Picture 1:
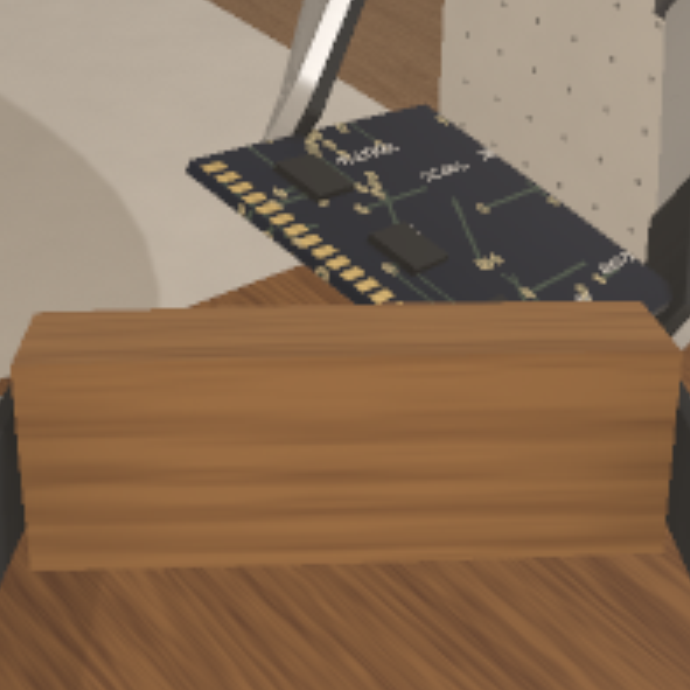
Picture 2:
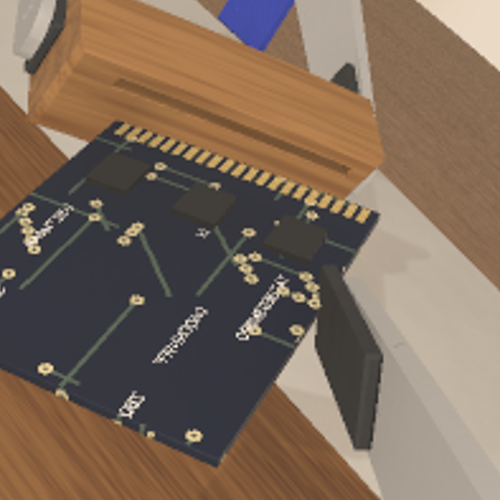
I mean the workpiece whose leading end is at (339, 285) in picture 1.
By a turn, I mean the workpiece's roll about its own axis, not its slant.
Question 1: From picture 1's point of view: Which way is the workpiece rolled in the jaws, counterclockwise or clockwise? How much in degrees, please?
3° counterclockwise
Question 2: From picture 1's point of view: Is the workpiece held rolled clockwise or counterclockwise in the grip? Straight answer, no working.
Counterclockwise
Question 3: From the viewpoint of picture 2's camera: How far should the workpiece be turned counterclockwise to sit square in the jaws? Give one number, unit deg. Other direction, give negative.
3
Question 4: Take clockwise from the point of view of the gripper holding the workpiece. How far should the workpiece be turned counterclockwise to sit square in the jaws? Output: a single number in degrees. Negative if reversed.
3
